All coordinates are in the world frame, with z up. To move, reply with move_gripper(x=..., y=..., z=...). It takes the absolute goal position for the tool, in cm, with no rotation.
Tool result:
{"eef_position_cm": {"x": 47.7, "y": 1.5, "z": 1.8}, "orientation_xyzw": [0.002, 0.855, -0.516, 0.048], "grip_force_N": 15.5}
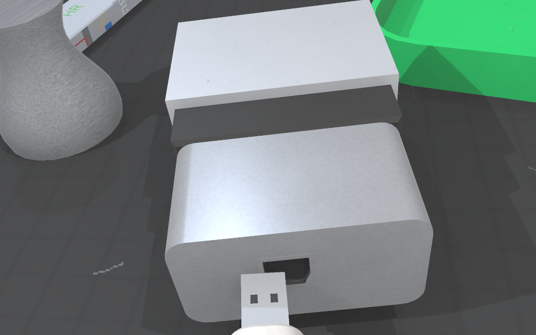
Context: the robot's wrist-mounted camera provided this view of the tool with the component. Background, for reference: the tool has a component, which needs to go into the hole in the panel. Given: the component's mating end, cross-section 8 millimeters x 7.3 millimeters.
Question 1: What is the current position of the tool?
{"x": 47.7, "y": 1.5, "z": 1.8}
